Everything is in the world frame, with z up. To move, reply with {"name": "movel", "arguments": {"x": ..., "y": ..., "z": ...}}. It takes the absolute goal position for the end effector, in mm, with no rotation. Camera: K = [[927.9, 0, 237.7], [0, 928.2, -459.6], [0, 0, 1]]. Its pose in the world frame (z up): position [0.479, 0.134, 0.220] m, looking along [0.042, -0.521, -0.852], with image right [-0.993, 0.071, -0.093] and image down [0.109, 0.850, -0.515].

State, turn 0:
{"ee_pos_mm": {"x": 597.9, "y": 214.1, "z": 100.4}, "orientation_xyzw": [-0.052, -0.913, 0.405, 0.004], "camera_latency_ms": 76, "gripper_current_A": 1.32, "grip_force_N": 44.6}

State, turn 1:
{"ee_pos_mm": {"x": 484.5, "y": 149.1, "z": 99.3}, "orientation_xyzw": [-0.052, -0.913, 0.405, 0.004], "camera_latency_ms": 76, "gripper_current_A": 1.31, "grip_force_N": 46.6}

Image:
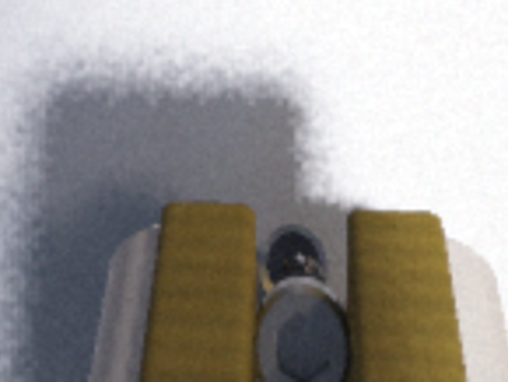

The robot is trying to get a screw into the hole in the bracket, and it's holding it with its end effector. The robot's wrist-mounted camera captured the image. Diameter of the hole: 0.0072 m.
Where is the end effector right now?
{"x": 484.5, "y": 149.1, "z": 99.3}
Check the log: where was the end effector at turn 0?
{"x": 597.9, "y": 214.1, "z": 100.4}
